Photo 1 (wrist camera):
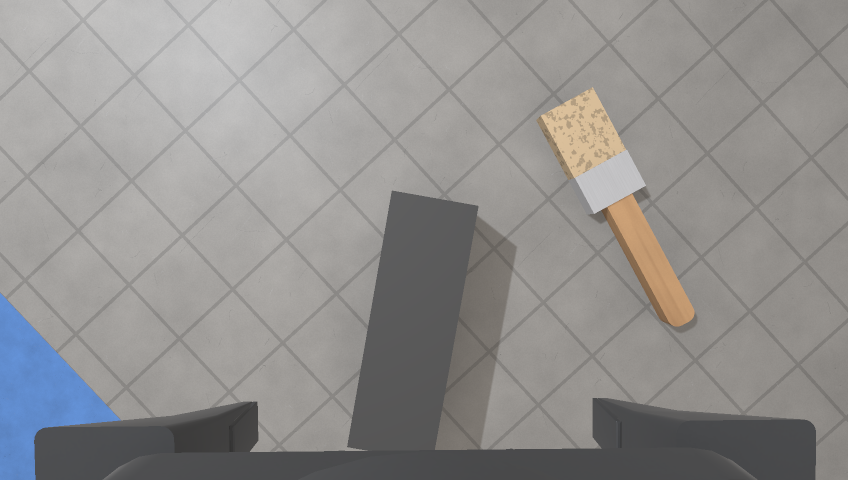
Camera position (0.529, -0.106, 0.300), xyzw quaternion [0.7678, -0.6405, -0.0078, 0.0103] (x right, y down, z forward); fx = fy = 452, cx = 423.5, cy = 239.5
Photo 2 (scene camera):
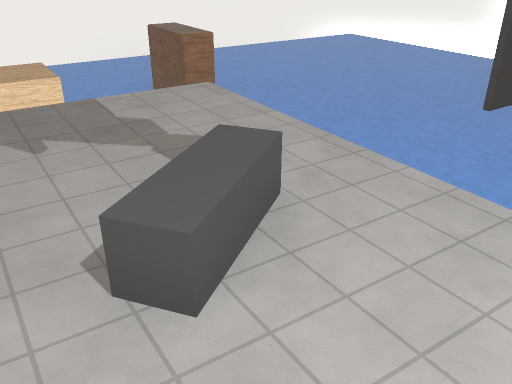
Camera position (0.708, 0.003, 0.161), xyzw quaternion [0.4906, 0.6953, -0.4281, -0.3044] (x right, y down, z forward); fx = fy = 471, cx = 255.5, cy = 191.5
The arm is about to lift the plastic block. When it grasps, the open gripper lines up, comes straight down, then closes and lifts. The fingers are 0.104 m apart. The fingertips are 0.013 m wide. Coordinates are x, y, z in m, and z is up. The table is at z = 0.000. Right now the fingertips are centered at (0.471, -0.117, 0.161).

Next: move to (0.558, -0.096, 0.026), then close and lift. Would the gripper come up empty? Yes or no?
Yes

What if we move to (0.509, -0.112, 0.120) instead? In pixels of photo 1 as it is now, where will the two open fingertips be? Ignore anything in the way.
(300, 282) and (559, 279)

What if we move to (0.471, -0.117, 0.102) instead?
(306, 364) and (542, 361)
